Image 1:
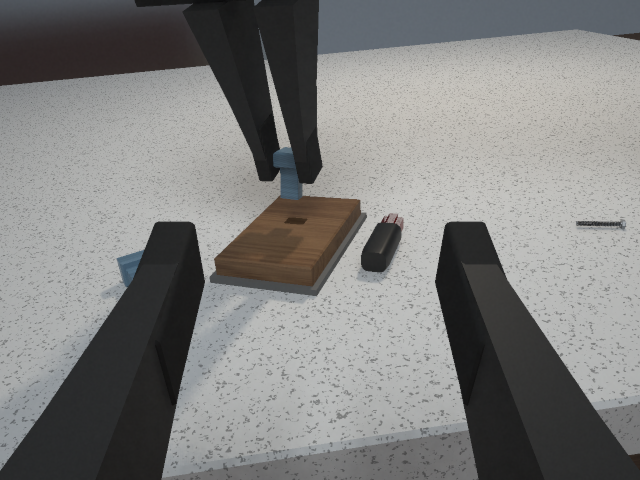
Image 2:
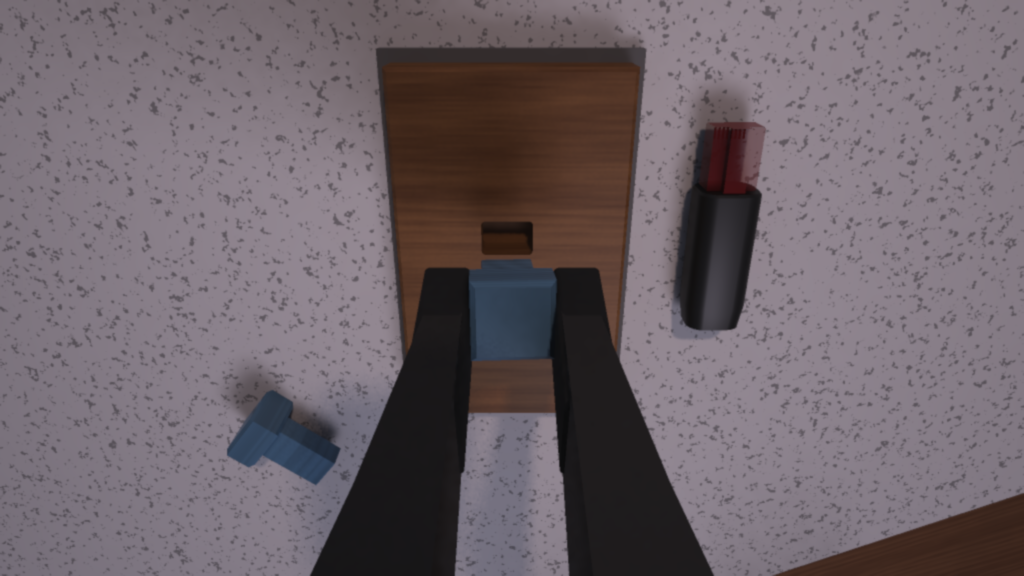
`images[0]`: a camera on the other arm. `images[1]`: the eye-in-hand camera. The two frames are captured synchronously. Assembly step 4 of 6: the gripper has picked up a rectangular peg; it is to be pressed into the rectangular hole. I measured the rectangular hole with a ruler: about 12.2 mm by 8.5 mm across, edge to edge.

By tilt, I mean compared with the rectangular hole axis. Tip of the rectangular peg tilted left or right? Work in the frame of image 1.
Left
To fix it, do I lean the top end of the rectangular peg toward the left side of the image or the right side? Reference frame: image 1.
Left side
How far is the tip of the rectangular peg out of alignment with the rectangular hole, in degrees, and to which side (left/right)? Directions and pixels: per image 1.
5 degrees, left
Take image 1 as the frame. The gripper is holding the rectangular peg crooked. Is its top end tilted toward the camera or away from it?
away
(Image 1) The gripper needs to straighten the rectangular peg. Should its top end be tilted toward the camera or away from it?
toward
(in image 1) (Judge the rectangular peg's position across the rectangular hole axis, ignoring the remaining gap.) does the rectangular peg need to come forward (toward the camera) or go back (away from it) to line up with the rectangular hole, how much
back, 2 mm
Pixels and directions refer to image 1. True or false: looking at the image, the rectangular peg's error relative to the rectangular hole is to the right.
False
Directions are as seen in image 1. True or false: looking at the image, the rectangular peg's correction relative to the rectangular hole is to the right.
True
